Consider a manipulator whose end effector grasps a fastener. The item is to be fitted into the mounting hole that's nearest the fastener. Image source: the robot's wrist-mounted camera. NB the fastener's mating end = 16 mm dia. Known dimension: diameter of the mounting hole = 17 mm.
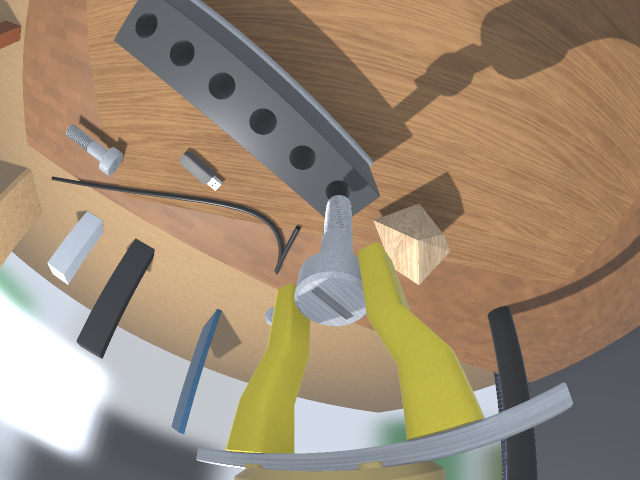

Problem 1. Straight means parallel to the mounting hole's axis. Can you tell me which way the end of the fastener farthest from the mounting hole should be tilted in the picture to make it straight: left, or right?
Right
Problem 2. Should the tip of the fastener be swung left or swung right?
It should be swung left.
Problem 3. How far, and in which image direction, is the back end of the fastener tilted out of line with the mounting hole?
4° to the left
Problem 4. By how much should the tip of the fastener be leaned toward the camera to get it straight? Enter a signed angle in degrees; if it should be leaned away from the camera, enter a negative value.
7°
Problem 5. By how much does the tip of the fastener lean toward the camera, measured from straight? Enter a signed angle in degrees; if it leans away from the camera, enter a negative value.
-7°
